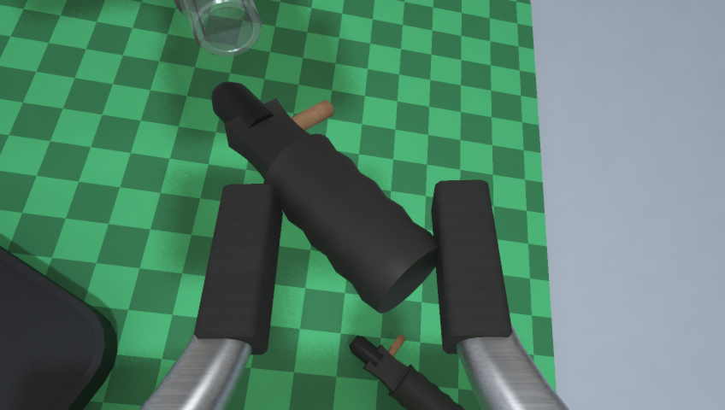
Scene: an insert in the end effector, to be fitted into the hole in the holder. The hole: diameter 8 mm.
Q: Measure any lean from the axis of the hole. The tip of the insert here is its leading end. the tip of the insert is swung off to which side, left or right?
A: left

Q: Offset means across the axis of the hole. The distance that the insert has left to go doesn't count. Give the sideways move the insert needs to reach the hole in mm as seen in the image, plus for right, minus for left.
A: +4.0 mm

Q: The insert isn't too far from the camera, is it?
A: Yes, it is.

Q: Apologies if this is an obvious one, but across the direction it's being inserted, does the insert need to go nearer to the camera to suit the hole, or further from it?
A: nearer
